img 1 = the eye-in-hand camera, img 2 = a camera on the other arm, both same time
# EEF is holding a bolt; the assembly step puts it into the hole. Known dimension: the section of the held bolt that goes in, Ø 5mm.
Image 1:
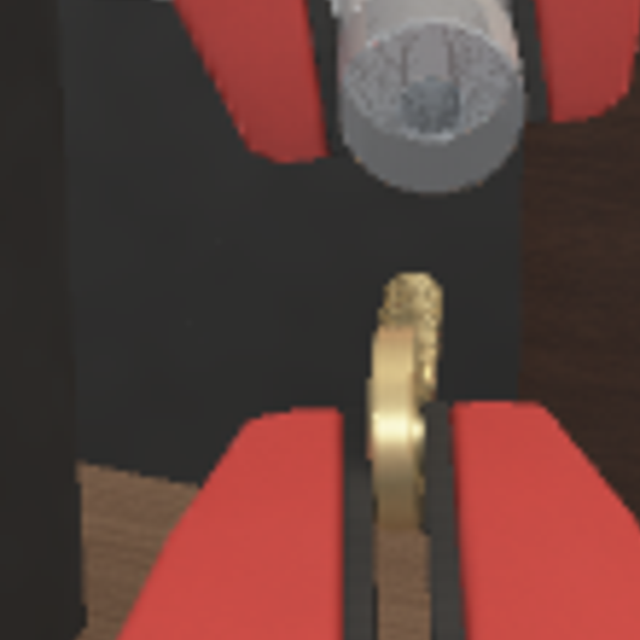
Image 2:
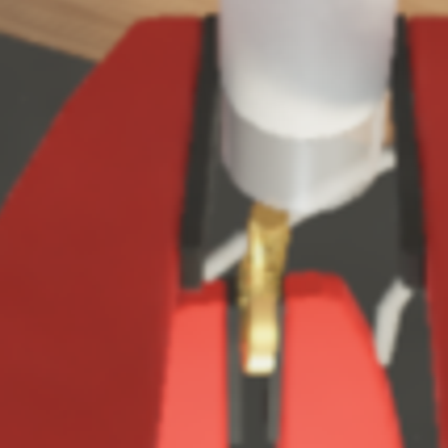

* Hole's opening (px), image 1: (432, 109)
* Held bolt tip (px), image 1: (413, 297)
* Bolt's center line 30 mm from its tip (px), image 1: (392, 480)
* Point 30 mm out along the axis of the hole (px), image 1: (442, 248)
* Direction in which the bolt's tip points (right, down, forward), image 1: [0.06, -0.47, 0.88]
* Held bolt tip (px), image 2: (270, 214)
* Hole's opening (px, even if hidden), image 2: (301, 147)
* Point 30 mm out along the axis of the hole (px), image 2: (295, 293)
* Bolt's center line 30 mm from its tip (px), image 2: (251, 340)
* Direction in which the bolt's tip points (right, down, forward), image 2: [0.11, -0.67, -0.74]
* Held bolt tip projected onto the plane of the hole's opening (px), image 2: (273, 95)
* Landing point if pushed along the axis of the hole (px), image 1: (408, 184)

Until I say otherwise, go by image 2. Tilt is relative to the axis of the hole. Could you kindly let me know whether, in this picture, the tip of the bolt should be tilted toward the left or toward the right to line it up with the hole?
The tip should be tilted toward the left.

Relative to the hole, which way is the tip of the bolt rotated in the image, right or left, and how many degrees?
Right, 4.3 degrees

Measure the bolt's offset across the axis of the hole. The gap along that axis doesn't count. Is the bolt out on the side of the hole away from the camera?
Yes

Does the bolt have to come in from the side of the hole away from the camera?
Yes
